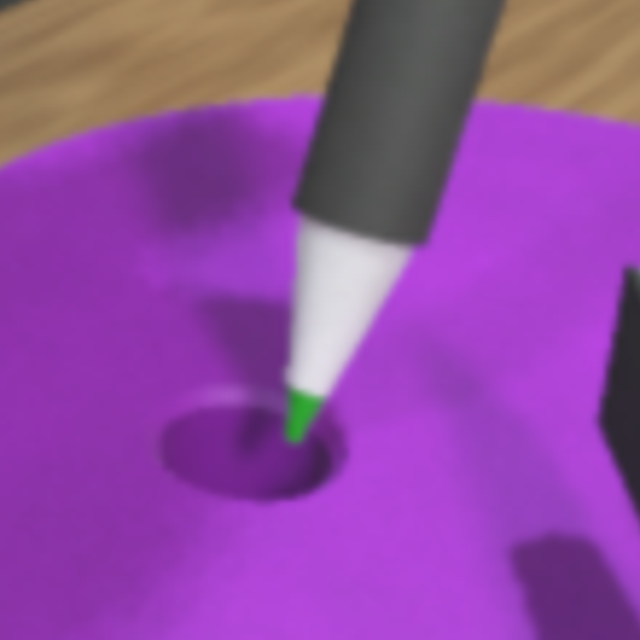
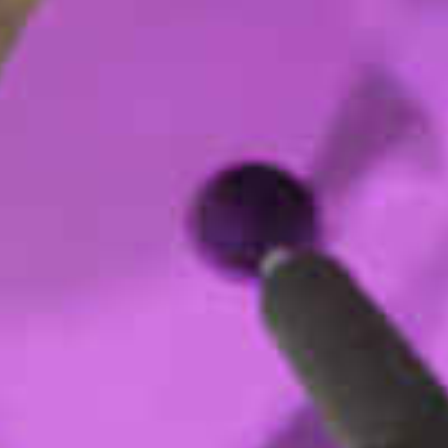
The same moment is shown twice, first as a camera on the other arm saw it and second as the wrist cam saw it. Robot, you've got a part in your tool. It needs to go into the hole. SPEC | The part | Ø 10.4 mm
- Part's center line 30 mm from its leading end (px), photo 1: (412, 51)
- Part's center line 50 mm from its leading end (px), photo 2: (393, 417)
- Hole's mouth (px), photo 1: (247, 441)
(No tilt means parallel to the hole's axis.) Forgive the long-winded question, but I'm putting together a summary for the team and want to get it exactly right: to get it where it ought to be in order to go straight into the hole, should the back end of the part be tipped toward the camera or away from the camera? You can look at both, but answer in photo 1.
Toward
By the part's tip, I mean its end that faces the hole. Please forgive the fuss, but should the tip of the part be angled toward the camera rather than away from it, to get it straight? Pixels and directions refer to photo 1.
No
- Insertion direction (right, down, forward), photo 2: [0.01, -0.38, 0.93]
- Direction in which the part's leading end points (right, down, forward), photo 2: [-0.31, -0.29, 0.91]
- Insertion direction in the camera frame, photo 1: [-0.07, 0.83, 0.56]
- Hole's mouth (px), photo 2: (256, 223)
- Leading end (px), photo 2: (273, 252)
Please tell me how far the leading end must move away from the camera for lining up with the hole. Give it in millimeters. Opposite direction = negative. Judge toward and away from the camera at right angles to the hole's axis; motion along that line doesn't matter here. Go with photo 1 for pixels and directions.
0
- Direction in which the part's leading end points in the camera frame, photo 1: [-0.25, 0.92, 0.30]
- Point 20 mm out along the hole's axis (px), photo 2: (231, 295)
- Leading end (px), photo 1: (292, 439)
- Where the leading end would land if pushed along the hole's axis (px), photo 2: (274, 248)
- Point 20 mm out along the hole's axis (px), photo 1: (281, 208)
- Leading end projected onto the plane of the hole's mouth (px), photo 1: (290, 450)
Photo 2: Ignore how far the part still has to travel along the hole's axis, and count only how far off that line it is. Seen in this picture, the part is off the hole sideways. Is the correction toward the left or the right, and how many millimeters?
Toward the left, 3 mm
